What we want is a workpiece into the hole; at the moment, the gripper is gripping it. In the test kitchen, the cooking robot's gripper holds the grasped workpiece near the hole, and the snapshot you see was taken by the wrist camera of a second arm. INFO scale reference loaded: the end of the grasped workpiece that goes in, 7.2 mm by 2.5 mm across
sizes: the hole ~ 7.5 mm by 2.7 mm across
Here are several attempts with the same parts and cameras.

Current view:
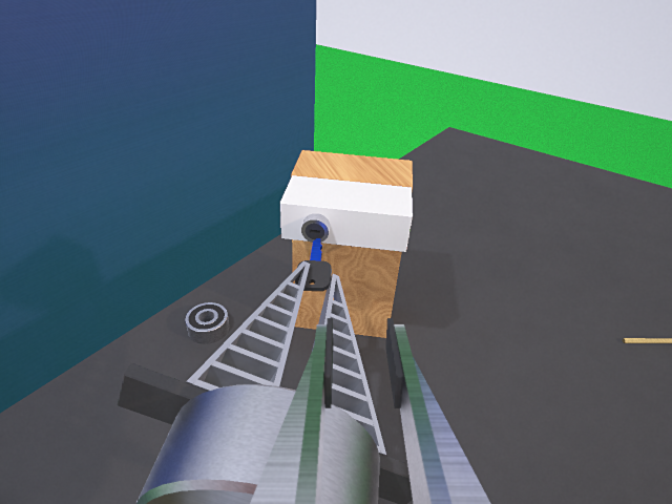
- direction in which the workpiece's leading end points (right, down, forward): [0.08, -0.73, 0.68]

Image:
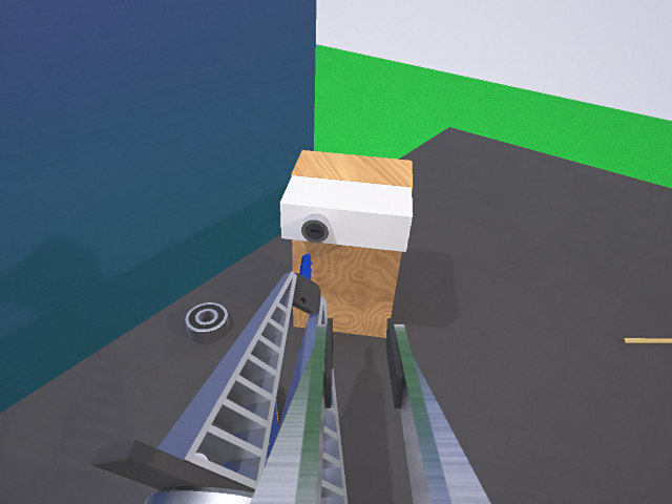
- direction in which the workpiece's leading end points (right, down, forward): [0.05, -0.69, 0.72]
